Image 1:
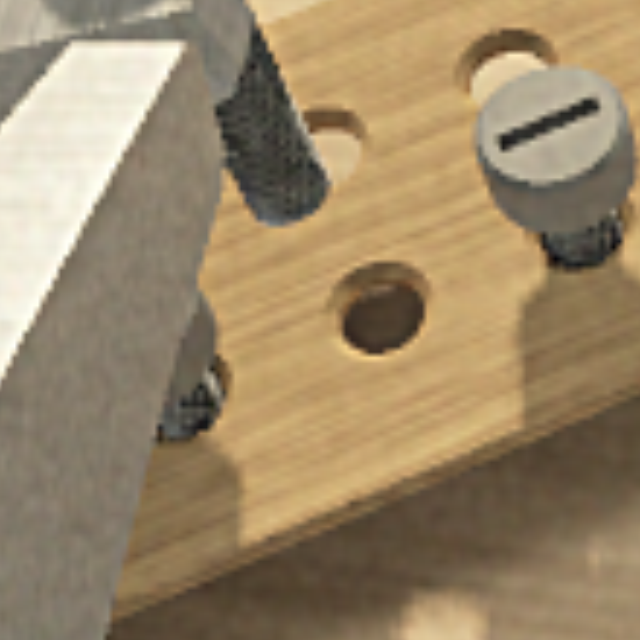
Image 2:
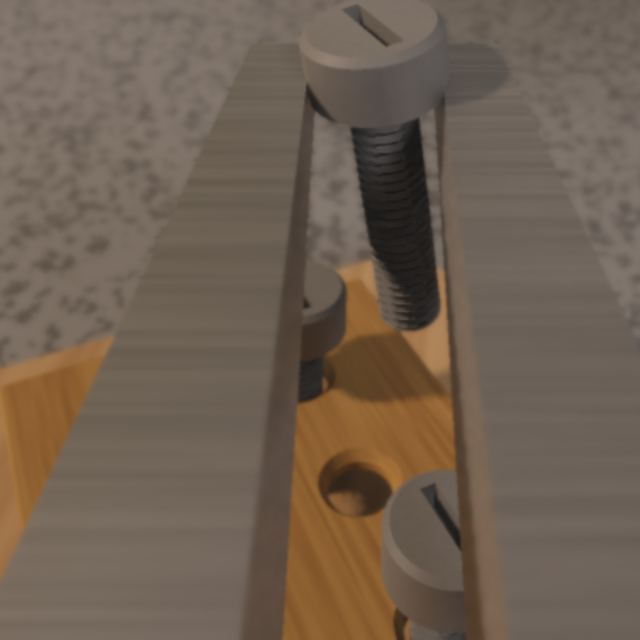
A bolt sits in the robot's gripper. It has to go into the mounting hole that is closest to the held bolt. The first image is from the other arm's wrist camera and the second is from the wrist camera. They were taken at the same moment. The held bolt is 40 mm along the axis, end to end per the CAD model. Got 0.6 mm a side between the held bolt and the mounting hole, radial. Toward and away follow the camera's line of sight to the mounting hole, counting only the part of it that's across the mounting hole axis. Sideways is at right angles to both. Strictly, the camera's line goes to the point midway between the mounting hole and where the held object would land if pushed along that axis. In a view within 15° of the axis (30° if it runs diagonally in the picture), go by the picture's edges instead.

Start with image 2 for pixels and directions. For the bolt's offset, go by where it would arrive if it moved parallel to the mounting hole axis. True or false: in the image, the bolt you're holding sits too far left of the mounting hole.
False

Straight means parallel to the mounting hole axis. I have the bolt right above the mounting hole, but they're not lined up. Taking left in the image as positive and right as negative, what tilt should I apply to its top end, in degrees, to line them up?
-8°

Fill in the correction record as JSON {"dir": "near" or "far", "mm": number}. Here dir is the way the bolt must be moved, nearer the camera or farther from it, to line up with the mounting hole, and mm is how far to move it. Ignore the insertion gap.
{"dir": "near", "mm": 0.7}

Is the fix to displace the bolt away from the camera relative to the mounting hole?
No

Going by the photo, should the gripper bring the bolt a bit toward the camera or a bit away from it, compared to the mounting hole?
A bit toward the camera, 0.7 mm.

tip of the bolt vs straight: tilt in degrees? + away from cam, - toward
+6°

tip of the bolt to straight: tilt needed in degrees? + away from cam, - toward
-6°

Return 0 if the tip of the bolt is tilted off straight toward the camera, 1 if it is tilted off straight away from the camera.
1
